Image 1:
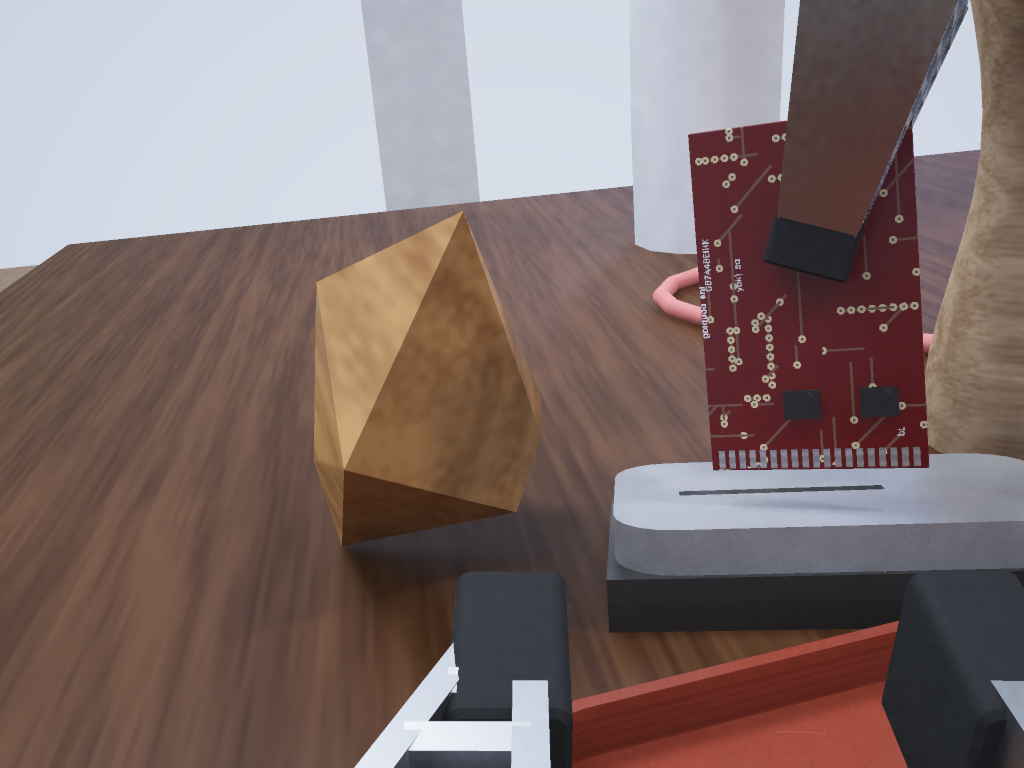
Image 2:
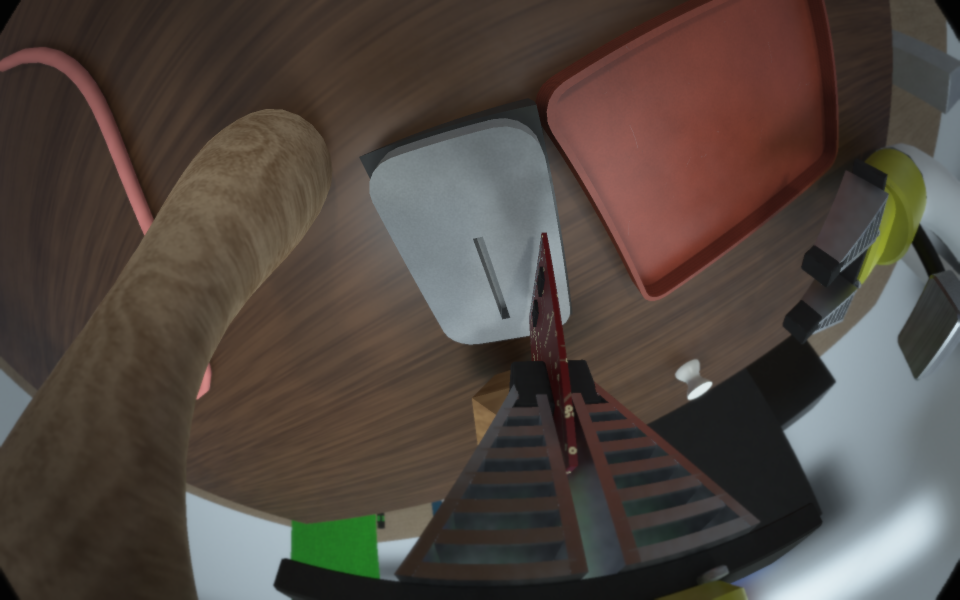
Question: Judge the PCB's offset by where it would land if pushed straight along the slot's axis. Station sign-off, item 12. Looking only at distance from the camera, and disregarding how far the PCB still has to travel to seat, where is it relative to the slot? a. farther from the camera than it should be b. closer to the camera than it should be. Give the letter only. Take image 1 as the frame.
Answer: b
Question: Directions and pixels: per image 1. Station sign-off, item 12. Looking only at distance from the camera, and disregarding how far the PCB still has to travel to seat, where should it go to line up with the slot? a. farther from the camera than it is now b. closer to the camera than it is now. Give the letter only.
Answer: a
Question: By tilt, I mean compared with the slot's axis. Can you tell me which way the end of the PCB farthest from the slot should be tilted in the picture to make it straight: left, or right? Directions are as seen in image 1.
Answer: Right
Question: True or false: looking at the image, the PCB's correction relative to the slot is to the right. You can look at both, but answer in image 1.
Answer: False
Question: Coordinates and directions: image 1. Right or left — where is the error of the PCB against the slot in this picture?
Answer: Right
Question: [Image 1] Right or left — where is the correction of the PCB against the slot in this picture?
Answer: Left
